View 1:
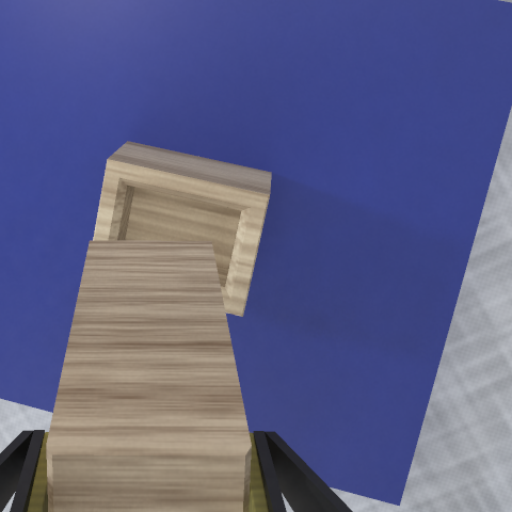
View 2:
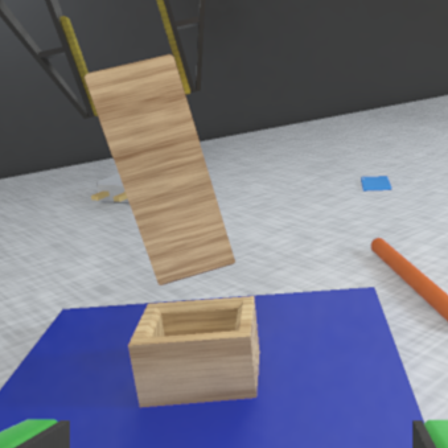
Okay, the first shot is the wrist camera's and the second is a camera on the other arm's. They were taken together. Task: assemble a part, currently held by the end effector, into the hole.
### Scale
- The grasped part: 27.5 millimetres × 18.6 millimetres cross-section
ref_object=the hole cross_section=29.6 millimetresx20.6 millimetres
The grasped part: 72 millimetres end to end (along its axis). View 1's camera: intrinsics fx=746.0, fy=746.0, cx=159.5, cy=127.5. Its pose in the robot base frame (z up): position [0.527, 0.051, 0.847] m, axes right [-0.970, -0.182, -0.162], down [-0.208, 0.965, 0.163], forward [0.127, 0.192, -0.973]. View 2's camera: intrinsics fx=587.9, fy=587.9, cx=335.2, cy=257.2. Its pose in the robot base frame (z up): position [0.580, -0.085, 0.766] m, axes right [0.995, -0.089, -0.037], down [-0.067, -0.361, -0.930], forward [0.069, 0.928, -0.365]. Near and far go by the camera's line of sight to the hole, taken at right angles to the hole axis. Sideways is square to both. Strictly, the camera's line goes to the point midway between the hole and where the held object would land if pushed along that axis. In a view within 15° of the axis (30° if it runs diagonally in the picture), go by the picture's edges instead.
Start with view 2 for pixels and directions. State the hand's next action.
Swing the part's tail end 10° right and 5° towards the camera, pivoting on its tip. Turn it 10° clockwise, as seen from its tail end. Shift the part 0.31 cm left and 0.35 cm towards the camera. Then slide it straight in.

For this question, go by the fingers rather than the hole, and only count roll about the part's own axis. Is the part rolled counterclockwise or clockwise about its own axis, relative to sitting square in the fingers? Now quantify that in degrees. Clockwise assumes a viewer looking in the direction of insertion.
0°

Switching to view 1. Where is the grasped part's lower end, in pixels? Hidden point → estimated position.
(150, 276)

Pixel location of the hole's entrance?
(175, 238)

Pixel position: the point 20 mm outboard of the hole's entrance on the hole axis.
(162, 265)

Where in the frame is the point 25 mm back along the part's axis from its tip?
(149, 332)

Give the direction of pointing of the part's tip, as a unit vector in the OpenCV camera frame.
[-0.01, -0.24, 0.97]

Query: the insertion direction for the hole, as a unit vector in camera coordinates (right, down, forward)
[0.16, -0.16, 0.97]

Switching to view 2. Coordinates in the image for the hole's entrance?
(195, 318)

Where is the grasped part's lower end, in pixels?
(197, 267)

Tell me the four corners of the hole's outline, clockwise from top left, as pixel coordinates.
(160, 308), (237, 303), (234, 328), (149, 334)

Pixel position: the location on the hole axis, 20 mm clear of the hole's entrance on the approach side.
(188, 268)

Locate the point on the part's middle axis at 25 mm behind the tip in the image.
(176, 202)

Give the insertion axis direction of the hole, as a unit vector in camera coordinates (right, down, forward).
[0.04, 0.93, 0.37]

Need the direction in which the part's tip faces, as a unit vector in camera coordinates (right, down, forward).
[0.22, 0.92, 0.33]

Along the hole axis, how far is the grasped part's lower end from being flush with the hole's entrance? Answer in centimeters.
1.83 cm

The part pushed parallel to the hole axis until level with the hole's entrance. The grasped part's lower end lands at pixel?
(203, 312)

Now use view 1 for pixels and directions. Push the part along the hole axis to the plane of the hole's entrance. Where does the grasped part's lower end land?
(163, 251)
